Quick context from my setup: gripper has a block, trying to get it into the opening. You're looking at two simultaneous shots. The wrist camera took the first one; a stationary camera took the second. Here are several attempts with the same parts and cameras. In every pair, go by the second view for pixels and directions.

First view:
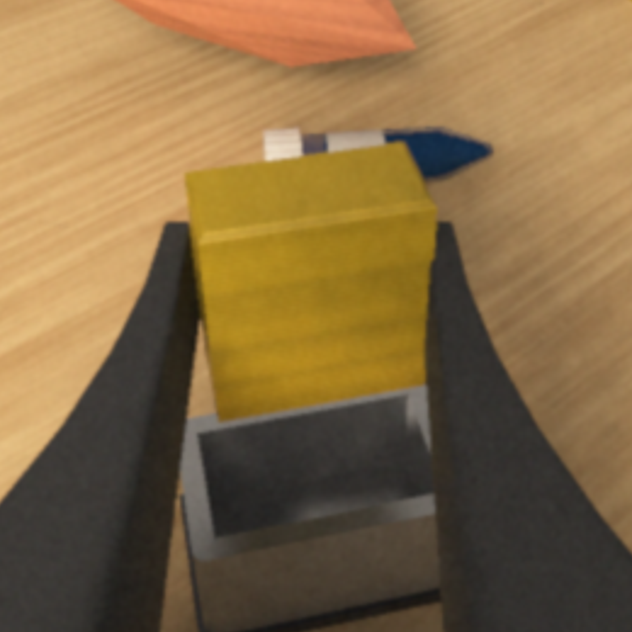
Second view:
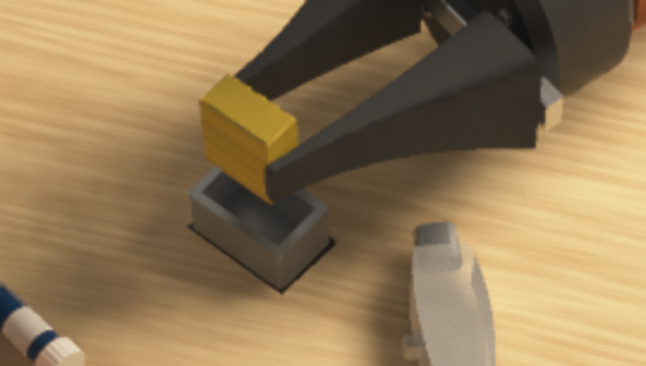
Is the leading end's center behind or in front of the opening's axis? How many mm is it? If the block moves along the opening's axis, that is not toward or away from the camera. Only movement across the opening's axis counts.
in front, 0.8 mm

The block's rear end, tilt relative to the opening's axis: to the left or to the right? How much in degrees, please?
0°

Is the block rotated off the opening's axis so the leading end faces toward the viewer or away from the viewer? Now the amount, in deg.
0°

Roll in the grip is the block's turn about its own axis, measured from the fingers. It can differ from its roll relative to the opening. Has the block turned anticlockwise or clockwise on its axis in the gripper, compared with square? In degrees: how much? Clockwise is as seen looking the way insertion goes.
anticlockwise, 13°
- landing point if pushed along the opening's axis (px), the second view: x=256, y=202
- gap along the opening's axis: 16.1 mm

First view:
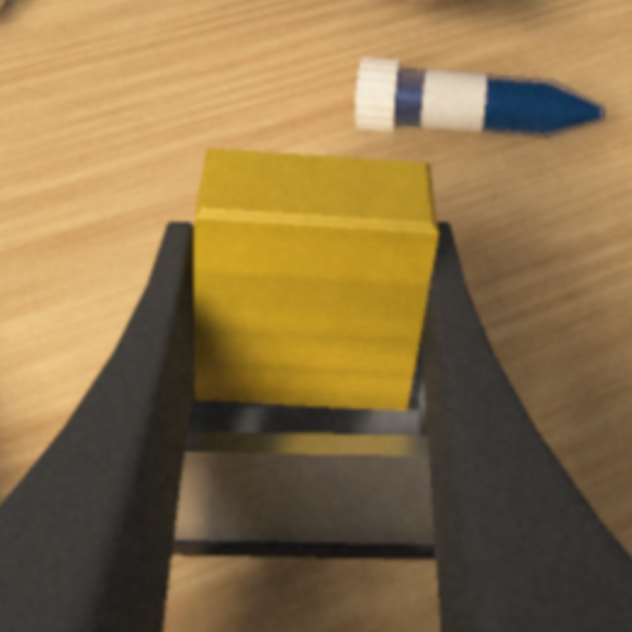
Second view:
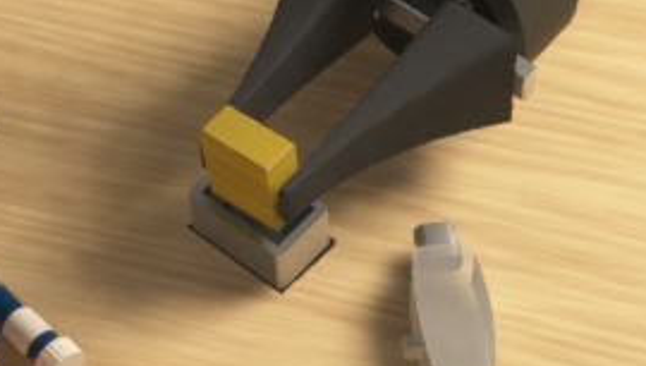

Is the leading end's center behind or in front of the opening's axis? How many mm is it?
in front, 0.5 mm

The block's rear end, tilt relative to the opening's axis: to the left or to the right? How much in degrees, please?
left, 4°

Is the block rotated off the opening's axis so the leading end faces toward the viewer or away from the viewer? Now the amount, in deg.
toward, 3°

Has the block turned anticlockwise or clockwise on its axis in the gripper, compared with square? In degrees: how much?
0°
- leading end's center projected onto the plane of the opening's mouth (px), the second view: x=258, y=201
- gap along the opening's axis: 1.1 mm

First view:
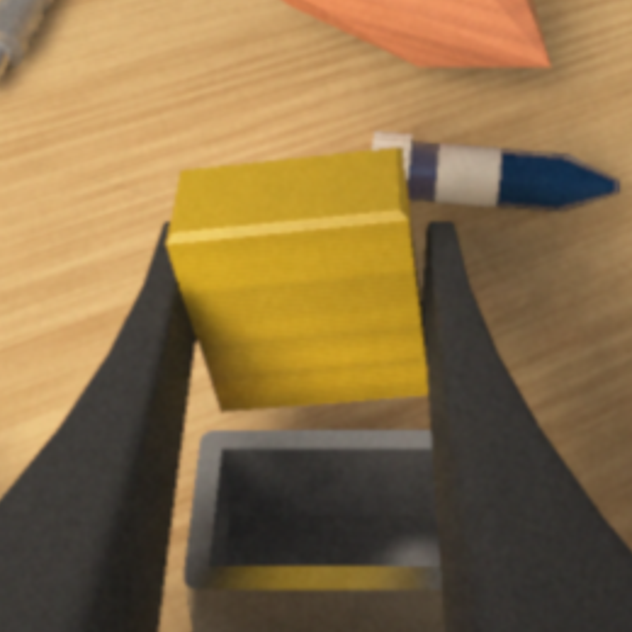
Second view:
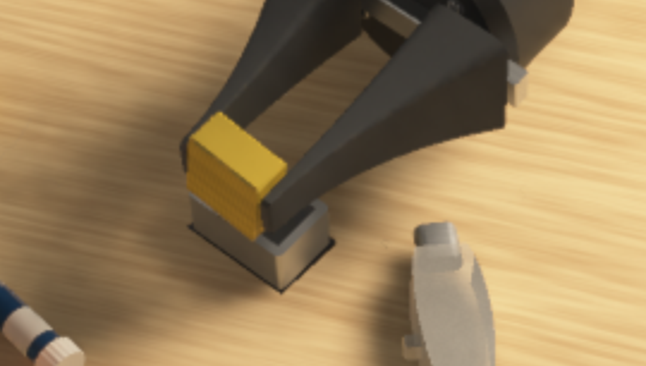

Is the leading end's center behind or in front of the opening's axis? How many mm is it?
in front, 8.5 mm

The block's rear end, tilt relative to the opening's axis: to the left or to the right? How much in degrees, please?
right, 5°

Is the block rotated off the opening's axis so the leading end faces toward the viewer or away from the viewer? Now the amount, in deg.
away, 6°

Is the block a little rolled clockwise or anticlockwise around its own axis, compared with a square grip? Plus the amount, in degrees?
0°
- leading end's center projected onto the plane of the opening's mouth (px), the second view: x=236, y=227
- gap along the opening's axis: 12.2 mm

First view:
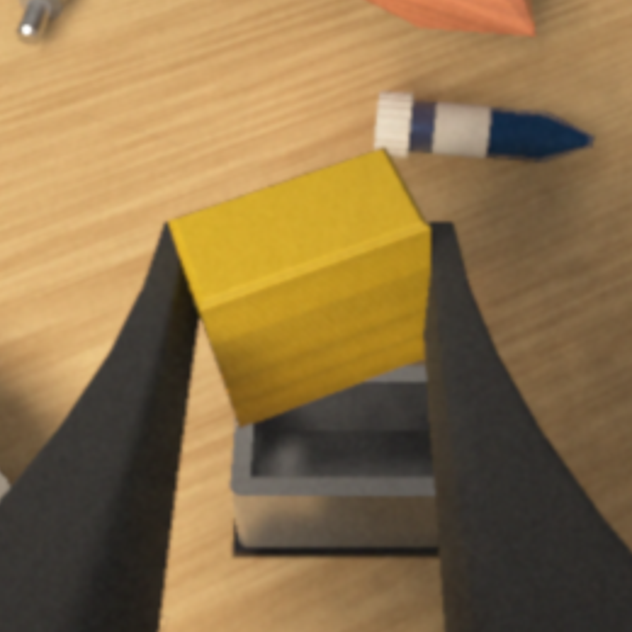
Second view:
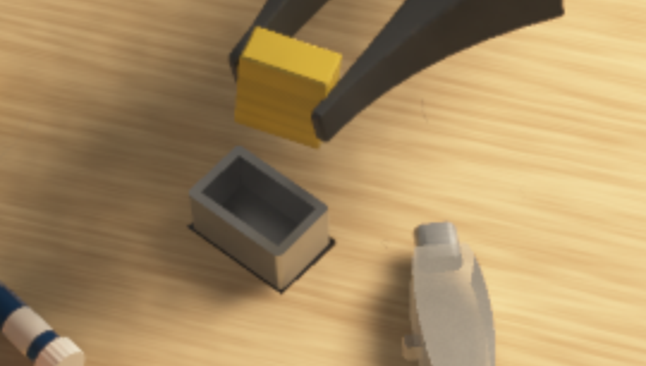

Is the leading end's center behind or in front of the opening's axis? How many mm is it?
behind, 3.2 mm

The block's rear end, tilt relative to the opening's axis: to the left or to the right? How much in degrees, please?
right, 6°

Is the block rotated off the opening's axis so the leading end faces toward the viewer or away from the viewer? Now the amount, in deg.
toward, 1°

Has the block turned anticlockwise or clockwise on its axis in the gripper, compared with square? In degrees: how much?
anticlockwise, 21°
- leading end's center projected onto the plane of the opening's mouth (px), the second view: x=288, y=188
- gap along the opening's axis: 31.9 mm
